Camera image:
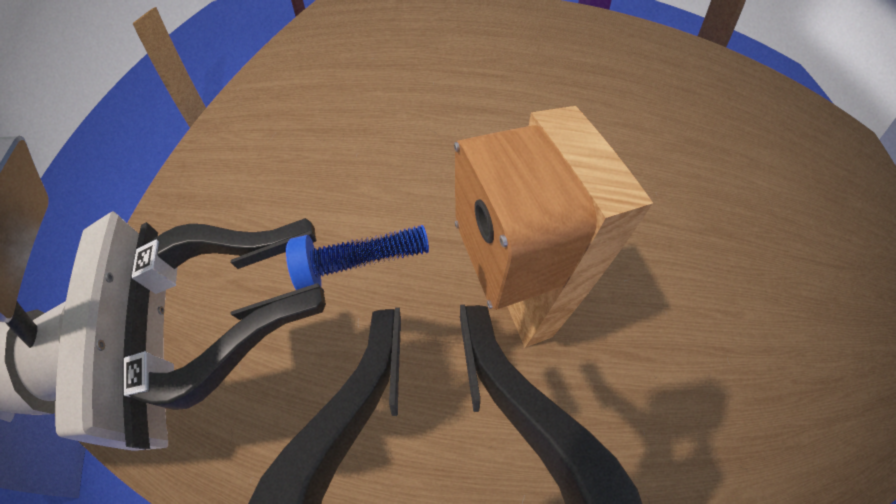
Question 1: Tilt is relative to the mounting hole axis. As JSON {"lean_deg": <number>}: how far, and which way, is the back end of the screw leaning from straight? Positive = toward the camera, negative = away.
{"lean_deg": 3}

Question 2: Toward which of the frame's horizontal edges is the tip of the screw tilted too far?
Toward the bottom edge

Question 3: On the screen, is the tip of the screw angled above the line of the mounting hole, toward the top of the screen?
No

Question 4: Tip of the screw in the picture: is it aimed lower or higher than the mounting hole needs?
lower
